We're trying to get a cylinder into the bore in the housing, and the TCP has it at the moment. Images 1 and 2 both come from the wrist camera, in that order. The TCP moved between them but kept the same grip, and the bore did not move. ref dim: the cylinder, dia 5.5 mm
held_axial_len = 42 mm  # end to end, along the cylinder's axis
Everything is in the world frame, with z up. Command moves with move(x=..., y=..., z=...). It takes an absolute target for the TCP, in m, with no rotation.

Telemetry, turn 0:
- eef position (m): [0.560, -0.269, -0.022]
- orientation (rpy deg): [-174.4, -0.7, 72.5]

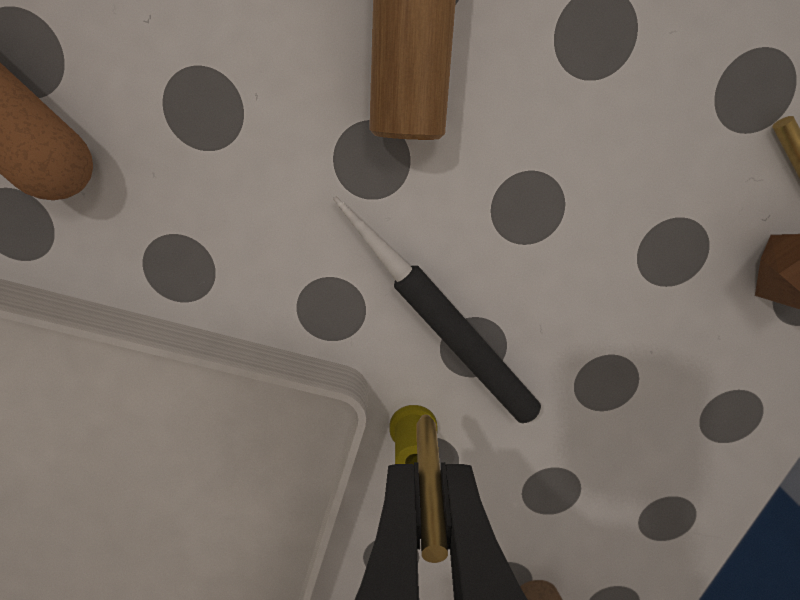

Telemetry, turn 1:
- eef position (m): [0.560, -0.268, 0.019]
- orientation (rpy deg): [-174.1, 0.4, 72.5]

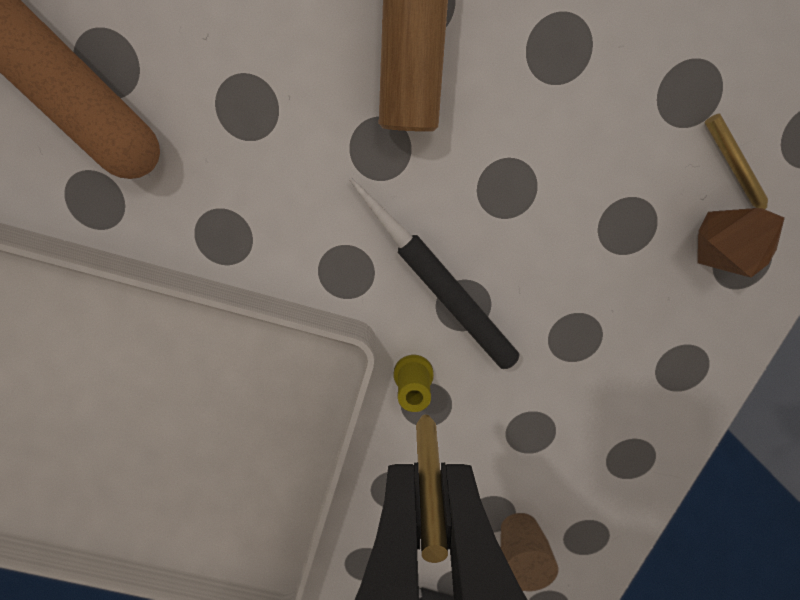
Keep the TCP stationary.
move(x=0.560, y=-0.268, z=0.019)
